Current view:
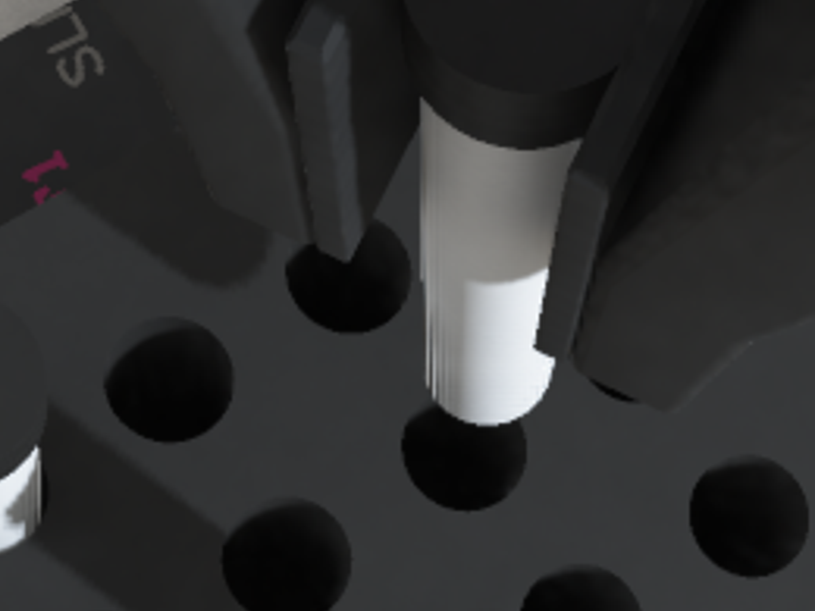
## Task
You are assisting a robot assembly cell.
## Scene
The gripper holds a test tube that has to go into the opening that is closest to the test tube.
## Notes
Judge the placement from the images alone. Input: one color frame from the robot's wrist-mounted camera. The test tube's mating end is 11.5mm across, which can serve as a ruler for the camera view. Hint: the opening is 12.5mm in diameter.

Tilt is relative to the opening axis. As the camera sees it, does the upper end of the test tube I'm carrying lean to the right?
No
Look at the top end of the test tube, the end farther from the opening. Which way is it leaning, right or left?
Left
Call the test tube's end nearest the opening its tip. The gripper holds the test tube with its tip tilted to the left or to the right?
The tip is tilted to the right.
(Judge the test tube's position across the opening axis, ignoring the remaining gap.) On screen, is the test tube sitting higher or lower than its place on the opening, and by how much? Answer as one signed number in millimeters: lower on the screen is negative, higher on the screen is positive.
+4 mm
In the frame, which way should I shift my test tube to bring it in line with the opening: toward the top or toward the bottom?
bottom
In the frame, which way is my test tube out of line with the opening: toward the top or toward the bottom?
top
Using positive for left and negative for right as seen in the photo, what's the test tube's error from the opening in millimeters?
+1 mm
